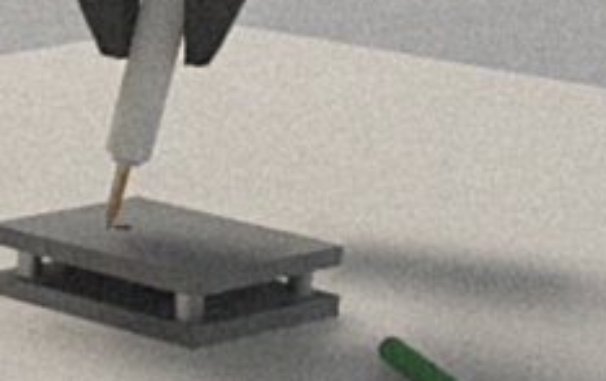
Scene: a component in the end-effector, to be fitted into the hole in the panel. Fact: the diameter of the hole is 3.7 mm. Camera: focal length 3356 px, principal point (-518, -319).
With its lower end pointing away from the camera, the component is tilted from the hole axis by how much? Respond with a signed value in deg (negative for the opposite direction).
+5

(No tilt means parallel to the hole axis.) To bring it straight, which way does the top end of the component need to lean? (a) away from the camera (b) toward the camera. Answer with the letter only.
a

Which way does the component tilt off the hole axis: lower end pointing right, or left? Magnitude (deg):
11° left

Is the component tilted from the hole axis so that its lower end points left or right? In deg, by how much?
11° left

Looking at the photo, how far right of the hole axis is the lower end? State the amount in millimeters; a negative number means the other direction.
-3

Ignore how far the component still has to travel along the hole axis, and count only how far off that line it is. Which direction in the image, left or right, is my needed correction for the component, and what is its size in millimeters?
Right, 3 mm

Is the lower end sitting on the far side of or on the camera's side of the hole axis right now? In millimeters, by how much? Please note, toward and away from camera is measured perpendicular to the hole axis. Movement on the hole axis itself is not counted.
Unclear from this view: probably between 9 mm to the camera's side and 1 mm to the far side. A closer look or another angle would help.

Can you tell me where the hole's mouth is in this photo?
(123, 227)

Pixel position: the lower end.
(107, 229)

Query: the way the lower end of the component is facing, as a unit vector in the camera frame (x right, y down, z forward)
[-0.21, 0.96, 0.18]

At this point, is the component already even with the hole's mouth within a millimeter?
yes

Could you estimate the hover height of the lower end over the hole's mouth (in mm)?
0

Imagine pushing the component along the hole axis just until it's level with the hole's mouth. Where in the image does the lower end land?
(107, 230)

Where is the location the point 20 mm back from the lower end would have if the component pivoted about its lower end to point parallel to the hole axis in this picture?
(112, 125)

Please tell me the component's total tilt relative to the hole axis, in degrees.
12
